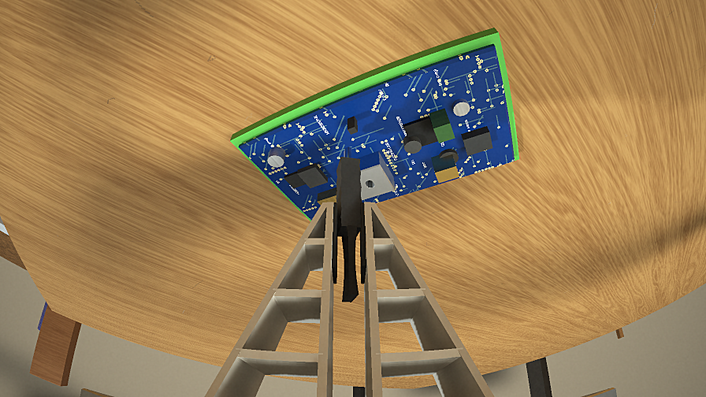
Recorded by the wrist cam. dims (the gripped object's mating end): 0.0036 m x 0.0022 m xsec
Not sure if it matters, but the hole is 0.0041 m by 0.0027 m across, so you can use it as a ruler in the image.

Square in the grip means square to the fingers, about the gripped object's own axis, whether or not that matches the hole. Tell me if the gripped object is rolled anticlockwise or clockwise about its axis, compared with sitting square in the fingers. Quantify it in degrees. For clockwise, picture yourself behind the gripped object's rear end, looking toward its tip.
Unclear from this view: somewhere between 30.0° clockwise and 6.0° anticlockwise. I'd look again from closer, or from another side.
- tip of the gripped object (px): [347, 150]
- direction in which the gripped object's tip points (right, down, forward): [-0.01, -0.85, 0.52]

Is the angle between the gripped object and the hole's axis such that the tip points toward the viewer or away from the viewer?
toward

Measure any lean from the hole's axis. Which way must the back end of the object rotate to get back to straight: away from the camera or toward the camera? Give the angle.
Toward the camera, 7.1°
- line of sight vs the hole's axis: 49.0°

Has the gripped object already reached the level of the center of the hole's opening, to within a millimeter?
yes

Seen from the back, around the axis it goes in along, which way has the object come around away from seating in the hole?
Clockwise

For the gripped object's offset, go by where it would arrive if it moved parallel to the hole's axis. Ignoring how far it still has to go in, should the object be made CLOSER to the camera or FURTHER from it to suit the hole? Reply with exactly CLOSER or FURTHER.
FURTHER

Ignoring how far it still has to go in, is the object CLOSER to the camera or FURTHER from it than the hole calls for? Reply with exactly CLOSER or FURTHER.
CLOSER
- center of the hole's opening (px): [370, 184]
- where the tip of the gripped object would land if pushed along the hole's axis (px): [347, 149]
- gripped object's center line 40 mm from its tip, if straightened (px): [347, 264]
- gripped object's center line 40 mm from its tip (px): [349, 271]
